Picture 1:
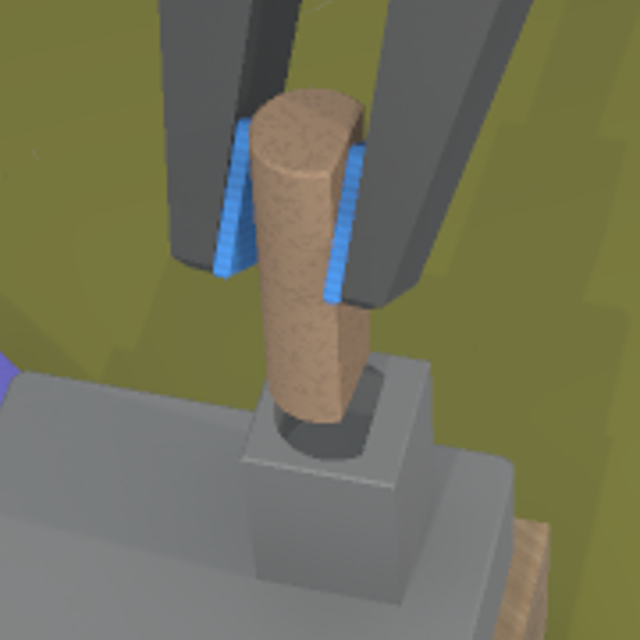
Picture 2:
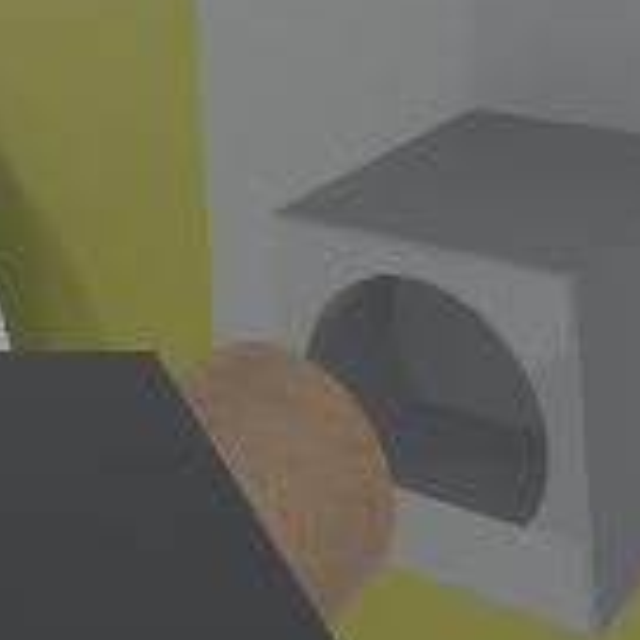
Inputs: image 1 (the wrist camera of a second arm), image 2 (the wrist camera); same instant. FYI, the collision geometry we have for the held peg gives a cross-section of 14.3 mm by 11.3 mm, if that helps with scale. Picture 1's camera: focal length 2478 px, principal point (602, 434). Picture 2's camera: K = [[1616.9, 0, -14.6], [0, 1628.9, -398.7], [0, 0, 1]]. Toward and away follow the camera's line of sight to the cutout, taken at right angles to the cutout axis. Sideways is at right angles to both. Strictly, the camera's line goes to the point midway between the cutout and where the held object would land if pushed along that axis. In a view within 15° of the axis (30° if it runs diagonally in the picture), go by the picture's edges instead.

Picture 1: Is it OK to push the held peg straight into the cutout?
No. Tilt the held peg's back end 4 degrees towards the camera, pivoting on its leading end. Turn it 4 degrees counterclockwise, as seen from its back end. Shift the held peg 1.1 mm right and 3.1 mm away from the camera. Then slide it straight in.
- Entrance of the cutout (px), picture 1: (336, 408)
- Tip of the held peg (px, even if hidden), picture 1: (325, 381)
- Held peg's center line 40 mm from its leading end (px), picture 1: (313, 156)
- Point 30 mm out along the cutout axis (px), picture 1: (323, 266)
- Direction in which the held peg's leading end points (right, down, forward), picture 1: [-0.06, 0.62, 0.78]
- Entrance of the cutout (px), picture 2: (420, 412)
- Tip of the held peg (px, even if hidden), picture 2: (283, 464)
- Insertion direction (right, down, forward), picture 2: [0.67, 0.00, 0.74]
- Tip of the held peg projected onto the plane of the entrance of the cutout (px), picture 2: (372, 398)
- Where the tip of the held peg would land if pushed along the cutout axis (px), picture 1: (329, 429)
